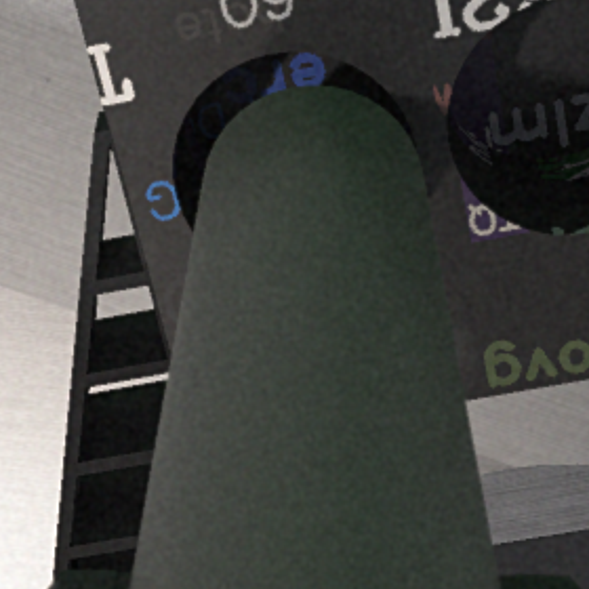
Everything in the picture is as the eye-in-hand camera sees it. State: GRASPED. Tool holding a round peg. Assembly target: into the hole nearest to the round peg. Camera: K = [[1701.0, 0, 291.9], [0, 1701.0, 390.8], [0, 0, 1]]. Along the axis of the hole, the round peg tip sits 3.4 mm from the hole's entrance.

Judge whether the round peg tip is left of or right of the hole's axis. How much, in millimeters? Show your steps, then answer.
Tip at (313, 193), hole at (295, 171)
Gap along the axis ≈ 3.4 mm
Pushed straight in, it lands at (313, 183)
Its miss has a component of 18.9 px right
Scale that way ≈ 8.58 px/mm
Offset = 18.9 / 8.58 = 2.2 mm
Final answer: right, 2.2 mm
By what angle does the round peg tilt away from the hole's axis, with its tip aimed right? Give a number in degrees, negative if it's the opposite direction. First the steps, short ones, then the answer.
Tip at (313, 193)
50 mm back along its center line: (314, 379)
If it were straight, that would be at (310, 398)
The difference has a component of 3.2 px right
At about 11.27 px/mm, that's 3.2 / 11.27 = 0.3 mm
Its rear end leans asin(0.3 / 50) = 0° that way
Final answer: 0
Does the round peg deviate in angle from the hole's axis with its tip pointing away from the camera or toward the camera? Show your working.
If it were straight, the round peg would be seen about 21° from end-on
It's seen about 19° from end-on
Its rear end leans 21 - 19 = 2° toward the camera, so its tip points away from the camera
Final answer: away
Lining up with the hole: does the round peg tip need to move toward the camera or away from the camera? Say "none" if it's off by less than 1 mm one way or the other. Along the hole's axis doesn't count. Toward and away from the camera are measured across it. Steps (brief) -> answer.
Tip at (313, 193), hole at (295, 171)
Gap along the axis ≈ 3.4 mm
Pushed straight in, it lands at (313, 183)
Its miss has a component of 10.7 px away from the camera
Scale that way ≈ 8.09 px/mm
Offset = 10.7 / 8.09 = 1.3 mm
Final answer: toward
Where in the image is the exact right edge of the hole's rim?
(418, 175)
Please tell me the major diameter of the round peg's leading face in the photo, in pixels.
221 px
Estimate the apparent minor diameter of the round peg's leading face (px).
209 px
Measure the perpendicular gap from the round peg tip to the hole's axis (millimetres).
2.6 mm
